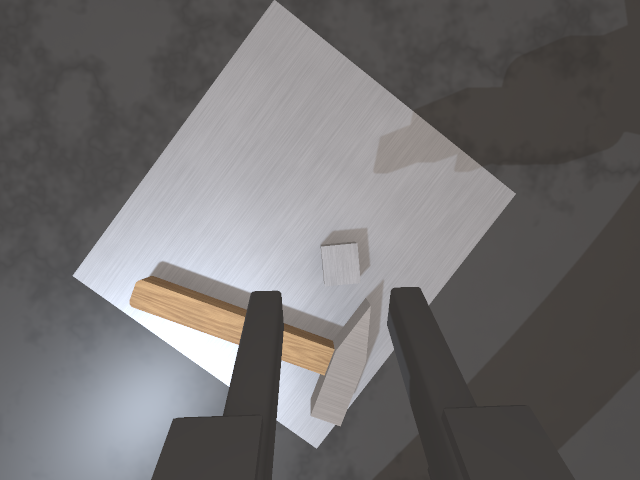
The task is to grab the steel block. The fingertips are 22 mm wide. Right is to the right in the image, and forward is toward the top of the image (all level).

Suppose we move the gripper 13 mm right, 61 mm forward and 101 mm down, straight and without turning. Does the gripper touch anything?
No.

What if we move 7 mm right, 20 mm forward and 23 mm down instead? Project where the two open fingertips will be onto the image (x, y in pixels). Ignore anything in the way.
(301, 257) and (392, 255)

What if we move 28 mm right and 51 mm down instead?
(338, 285) and (415, 283)

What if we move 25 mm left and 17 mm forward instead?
(221, 269) and (329, 267)
